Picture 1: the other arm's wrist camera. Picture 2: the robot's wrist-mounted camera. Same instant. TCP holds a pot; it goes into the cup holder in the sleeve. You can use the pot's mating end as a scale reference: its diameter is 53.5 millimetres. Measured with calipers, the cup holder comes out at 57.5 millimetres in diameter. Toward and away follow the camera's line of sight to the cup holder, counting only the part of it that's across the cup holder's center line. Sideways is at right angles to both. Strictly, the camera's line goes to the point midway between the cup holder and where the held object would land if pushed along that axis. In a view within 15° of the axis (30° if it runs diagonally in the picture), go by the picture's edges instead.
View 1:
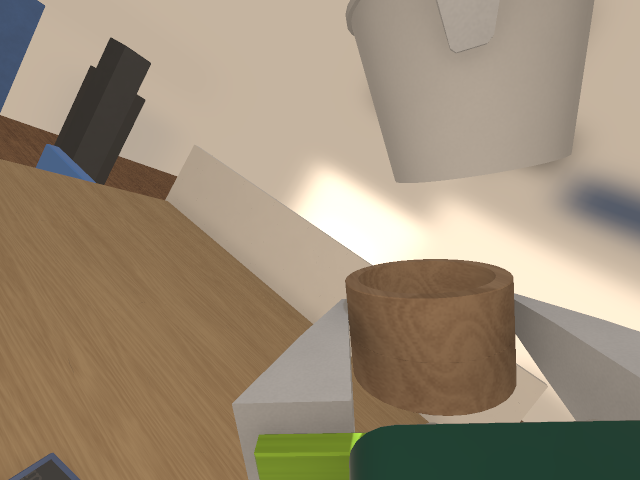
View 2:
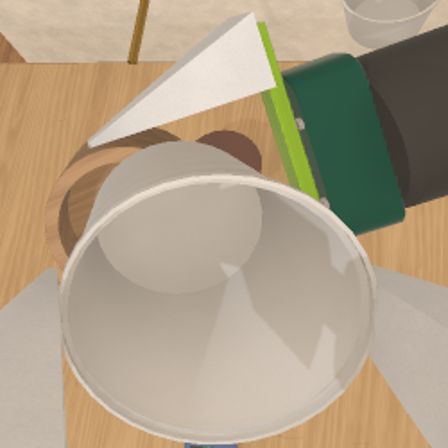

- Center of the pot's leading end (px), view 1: (473, 167)
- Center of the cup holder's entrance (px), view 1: (422, 274)
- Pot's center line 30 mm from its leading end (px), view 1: (465, 74)
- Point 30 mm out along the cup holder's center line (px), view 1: (418, 207)
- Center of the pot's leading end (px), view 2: (176, 221)
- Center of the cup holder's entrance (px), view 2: (126, 229)
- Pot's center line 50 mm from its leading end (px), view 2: (206, 307)
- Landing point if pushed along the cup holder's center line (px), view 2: (177, 180)
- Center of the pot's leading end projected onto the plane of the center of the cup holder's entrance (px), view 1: (478, 287)
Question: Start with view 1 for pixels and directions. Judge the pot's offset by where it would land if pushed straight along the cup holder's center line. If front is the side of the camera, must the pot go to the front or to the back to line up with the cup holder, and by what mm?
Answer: To the back, 20.5 mm.
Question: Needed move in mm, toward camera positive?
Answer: -20.5 mm
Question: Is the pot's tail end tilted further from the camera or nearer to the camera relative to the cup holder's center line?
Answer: Nearer
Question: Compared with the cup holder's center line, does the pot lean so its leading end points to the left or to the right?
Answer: Right
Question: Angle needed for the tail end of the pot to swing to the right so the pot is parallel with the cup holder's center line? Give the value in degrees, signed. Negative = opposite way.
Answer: +2.7
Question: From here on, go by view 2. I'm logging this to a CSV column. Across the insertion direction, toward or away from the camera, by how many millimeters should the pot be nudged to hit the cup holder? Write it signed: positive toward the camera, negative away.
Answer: -23.7
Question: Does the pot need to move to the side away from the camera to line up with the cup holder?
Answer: Yes
